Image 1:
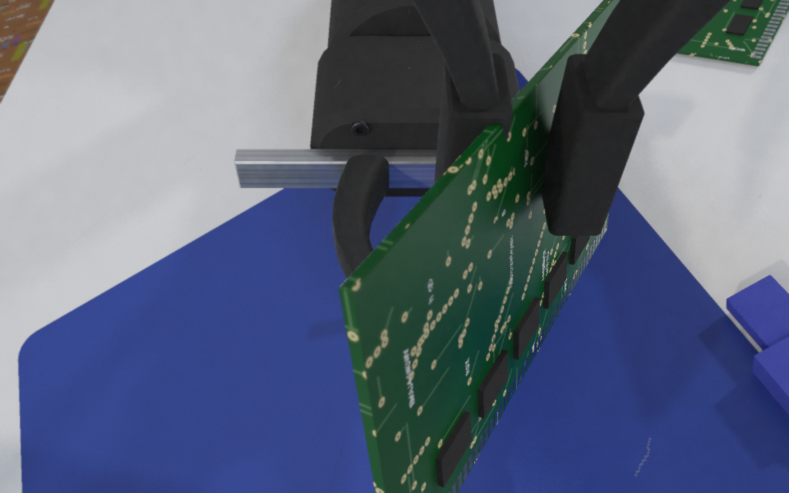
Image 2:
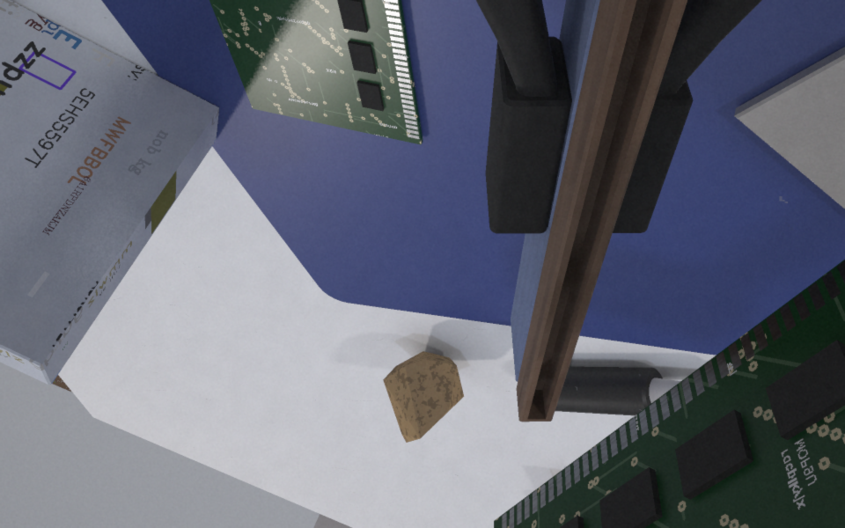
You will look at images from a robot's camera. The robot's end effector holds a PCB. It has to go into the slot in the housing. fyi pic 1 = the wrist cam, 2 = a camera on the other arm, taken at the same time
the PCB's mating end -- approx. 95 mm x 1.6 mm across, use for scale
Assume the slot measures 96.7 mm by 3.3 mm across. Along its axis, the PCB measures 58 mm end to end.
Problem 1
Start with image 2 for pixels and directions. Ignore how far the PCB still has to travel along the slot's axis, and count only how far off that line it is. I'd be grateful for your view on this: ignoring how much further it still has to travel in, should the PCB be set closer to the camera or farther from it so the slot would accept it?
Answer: closer

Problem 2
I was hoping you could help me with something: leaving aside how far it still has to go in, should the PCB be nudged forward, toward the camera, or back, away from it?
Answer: forward

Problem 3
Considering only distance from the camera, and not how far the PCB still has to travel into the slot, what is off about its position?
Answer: It is too far from the camera

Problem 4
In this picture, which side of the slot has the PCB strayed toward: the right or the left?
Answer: It has strayed toward the right.

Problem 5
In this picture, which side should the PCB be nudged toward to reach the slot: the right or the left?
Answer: It should be nudged toward the left.

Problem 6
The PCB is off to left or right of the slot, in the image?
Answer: Right

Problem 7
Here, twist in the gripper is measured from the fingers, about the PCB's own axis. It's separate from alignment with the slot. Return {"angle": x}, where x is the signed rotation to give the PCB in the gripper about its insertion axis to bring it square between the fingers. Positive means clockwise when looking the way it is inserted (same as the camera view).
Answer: {"angle": -31}

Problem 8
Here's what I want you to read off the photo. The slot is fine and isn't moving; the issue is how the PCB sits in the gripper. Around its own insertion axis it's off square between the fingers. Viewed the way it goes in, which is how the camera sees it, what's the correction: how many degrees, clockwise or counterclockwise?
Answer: 31 degrees counterclockwise

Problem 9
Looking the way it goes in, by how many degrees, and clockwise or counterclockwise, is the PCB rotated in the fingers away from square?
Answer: It's rotated 31° clockwise away from square.

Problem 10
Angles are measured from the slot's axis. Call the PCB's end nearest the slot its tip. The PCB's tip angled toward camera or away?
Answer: away

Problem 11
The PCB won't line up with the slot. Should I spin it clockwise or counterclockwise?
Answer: Spin it 30° counterclockwise.
